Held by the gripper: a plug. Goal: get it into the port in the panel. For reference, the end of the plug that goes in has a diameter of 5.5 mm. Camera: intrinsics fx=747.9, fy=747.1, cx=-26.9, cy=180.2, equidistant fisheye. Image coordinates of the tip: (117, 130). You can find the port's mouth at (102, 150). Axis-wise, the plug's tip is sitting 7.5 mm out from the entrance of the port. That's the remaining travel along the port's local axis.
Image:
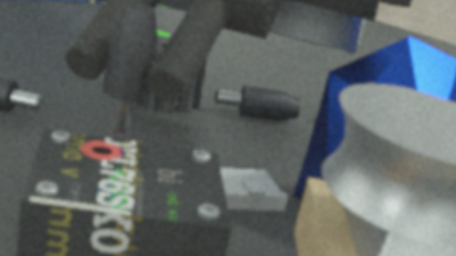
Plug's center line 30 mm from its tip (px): (136, 24)
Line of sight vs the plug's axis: 67°
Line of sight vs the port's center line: 66°
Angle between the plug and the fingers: 66°
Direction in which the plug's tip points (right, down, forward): [-0.09, 0.87, 0.48]
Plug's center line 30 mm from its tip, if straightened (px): (131, 23)
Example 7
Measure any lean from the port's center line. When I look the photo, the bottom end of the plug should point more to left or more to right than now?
right
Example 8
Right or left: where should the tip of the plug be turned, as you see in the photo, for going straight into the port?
right
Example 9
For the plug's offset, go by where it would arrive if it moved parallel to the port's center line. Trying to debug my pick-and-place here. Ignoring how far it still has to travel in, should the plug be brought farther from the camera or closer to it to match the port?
Farther
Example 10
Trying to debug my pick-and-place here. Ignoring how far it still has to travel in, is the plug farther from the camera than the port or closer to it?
Closer
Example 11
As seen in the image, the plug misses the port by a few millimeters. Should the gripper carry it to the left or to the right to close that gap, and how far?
To the left, 3.5 mm
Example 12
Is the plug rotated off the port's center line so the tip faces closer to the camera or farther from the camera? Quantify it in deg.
Farther, 1°
